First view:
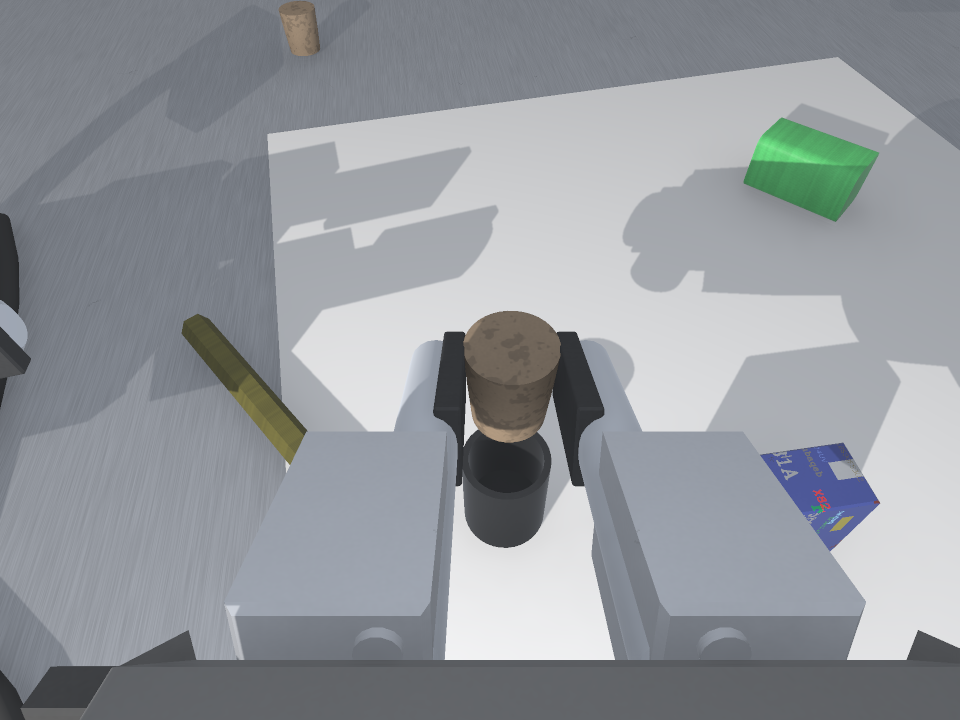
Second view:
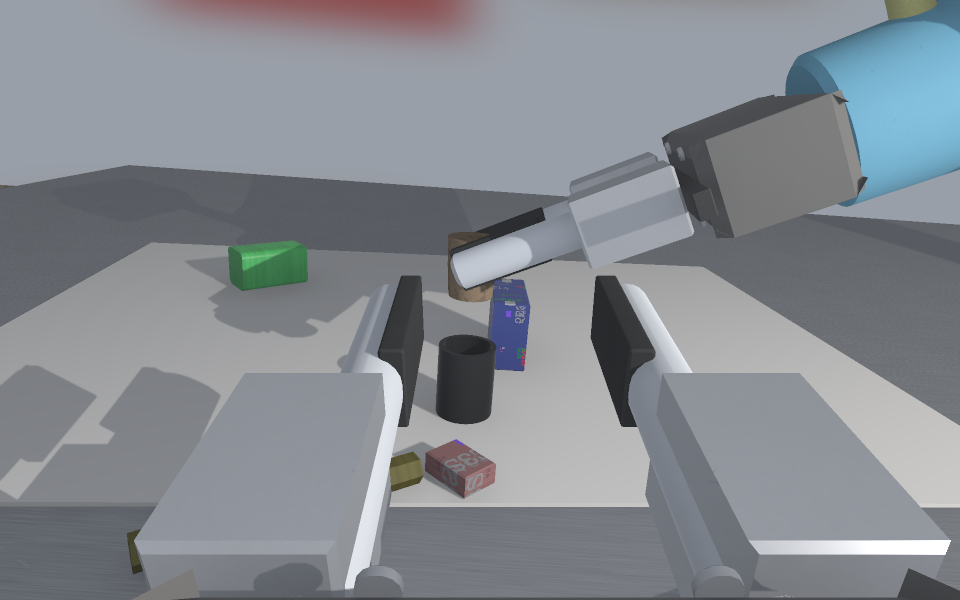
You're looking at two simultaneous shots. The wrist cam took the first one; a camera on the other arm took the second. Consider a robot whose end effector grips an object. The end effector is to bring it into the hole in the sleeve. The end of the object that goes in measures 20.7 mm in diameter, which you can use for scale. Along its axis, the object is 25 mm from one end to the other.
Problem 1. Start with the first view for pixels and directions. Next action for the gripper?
It's lined up and straight, so guide it straight in.
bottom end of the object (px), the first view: [508, 410]
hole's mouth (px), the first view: [506, 458]
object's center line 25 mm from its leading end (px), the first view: [512, 347]
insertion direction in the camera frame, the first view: [0.01, 0.64, 0.77]
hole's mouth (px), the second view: [467, 345]
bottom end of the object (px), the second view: [470, 295]
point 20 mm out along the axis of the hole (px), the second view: [470, 302]
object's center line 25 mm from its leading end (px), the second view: [474, 238]
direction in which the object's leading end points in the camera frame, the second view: [-0.07, 0.95, 0.30]
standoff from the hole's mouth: 23 mm
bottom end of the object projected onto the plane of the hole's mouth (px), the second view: [466, 345]
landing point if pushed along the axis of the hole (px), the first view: [506, 457]
